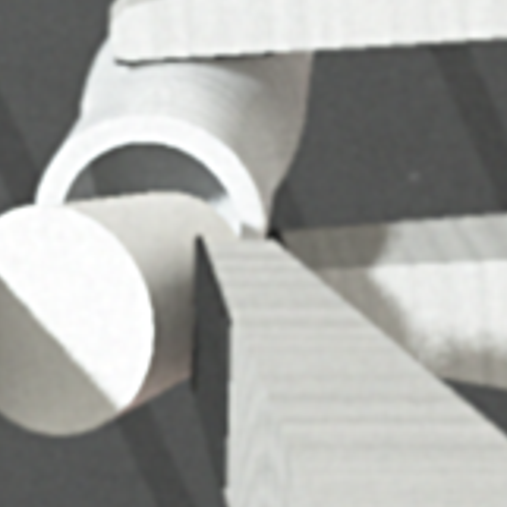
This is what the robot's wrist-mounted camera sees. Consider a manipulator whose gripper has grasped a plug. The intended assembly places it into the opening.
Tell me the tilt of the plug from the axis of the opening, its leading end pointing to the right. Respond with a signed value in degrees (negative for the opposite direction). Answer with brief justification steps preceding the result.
Leading end at (172, 281)
20 mm back along its center line: (71, 313)
If it were straight, that would be at (149, 355)
The difference has a component of 87.7 px to the left
At about 12.43 px/mm, that's 87.7 / 12.43 = 7.1 mm
Its tail end leans asin(7.1 / 20) = 21° that way, so its leading end points to the right
Answer: +21

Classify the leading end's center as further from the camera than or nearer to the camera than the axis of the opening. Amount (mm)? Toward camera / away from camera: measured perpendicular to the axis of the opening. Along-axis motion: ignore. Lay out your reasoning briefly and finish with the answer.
Leading end at (172, 281), opening at (148, 229)
Gap along the axis ≈ 9.0 mm
Pushed straight in, it lands at (180, 252)
Its miss has a component of 10.3 px further from the camera
Scale that way ≈ 10.14 px/mm
Offset = 10.3 / 10.14 = 1.0 mm
Answer: 1.0 mm further

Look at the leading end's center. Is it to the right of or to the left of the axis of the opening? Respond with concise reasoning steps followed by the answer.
Leading end at (172, 281), opening at (148, 229)
Gap along the axis ≈ 9.0 mm
Pushed straight in, it lands at (180, 252)
Its miss has a component of 38.5 px to the right
Scale that way ≈ 10.64 px/mm
Offset = 38.5 / 10.64 = 3.6 mm
Answer: Right

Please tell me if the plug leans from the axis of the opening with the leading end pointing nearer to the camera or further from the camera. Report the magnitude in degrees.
2 degrees further
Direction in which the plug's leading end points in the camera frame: [0.51, 0.06, 0.86]
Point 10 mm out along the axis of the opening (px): (136, 260)
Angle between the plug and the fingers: 34 degrees
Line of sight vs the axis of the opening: 17 degrees
